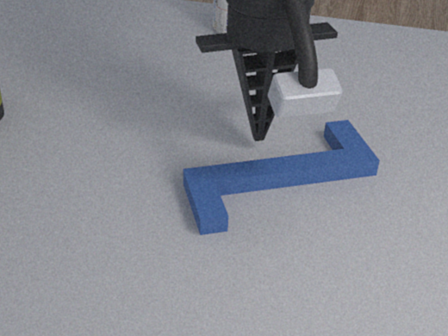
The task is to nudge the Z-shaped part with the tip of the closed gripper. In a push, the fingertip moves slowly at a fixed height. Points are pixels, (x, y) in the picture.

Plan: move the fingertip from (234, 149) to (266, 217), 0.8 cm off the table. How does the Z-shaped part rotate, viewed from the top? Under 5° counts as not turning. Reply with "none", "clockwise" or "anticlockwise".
anticlockwise
